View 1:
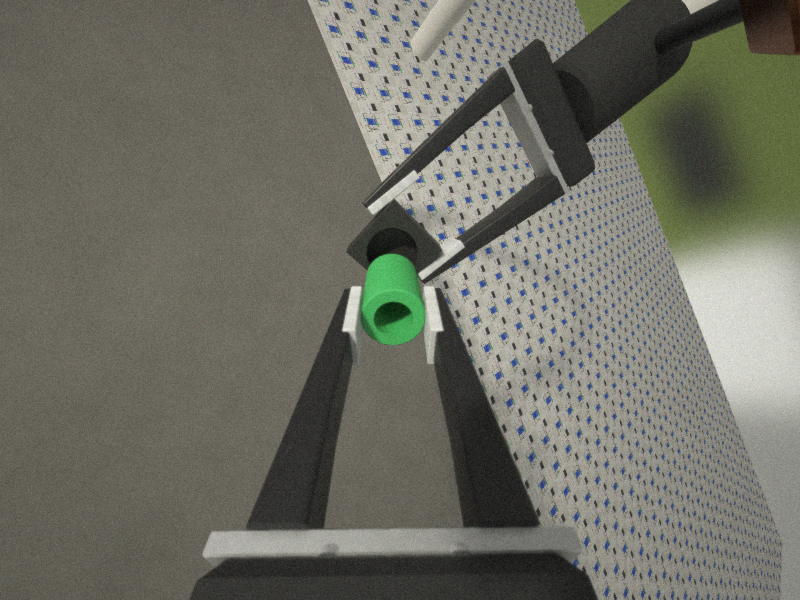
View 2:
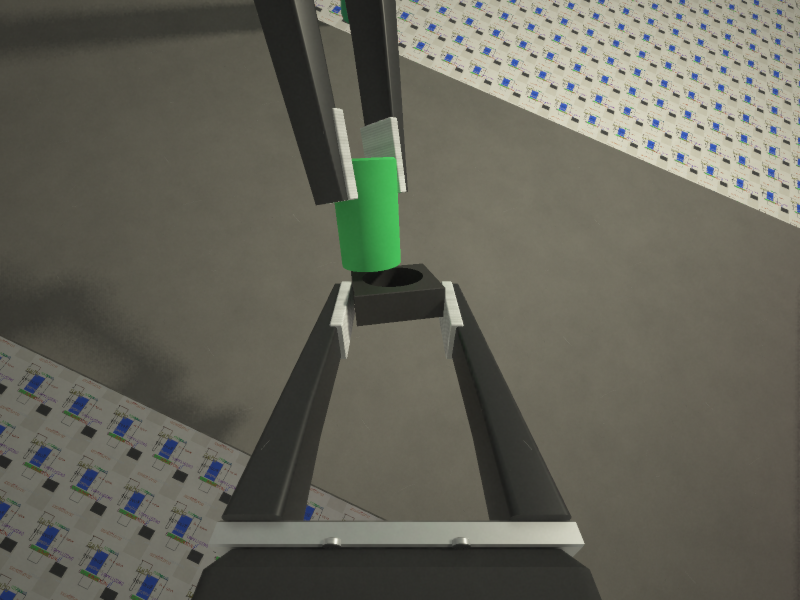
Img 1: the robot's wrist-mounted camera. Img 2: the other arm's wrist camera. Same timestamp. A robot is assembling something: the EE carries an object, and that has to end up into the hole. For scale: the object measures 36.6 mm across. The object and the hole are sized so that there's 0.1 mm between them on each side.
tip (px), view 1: [391, 278]
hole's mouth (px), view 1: [392, 253]
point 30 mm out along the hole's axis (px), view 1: [392, 268]
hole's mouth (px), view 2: [392, 276]
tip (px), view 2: [371, 262]
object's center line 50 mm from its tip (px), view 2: [364, 177]
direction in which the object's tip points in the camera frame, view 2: [0.05, 0.91, 0.41]
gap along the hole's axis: 6.1 mm
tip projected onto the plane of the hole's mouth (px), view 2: [372, 272]
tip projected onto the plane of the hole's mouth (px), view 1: [391, 275]
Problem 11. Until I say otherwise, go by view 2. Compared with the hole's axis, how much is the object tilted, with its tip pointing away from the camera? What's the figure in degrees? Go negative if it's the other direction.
1
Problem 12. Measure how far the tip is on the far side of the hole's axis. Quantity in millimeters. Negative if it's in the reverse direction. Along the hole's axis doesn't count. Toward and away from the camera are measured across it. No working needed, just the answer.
11.0
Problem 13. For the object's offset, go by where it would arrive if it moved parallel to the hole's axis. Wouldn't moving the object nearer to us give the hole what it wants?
Yes
